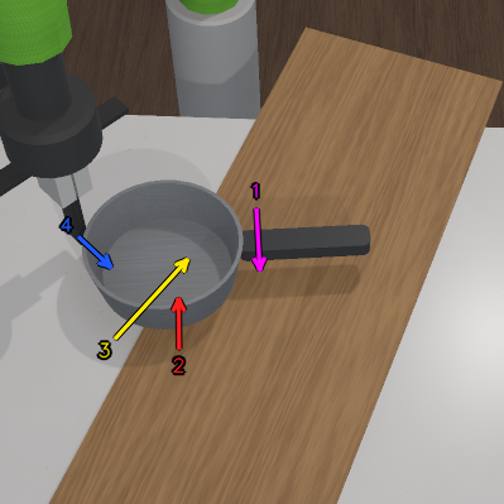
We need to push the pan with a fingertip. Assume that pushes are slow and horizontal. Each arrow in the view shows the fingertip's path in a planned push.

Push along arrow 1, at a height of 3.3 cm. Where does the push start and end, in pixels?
From (256, 209) to (259, 269)

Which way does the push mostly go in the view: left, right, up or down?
down

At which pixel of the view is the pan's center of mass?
(175, 261)

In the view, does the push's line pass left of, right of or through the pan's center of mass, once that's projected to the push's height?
Right of it

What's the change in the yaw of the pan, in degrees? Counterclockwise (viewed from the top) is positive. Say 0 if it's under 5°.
-26
